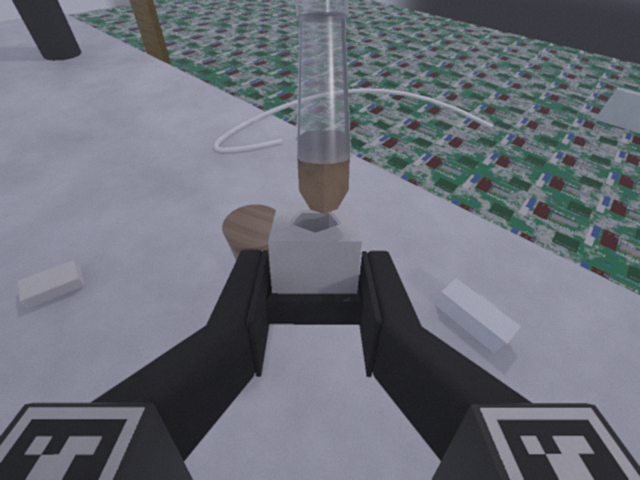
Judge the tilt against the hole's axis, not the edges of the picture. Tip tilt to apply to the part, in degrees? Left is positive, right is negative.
+2°
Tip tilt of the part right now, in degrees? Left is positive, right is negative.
-2°
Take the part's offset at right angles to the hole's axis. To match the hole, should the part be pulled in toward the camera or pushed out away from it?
Pushed out
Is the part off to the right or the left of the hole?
It's off to the right.
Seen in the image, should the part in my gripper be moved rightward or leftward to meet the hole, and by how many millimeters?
Leftward, 2 mm
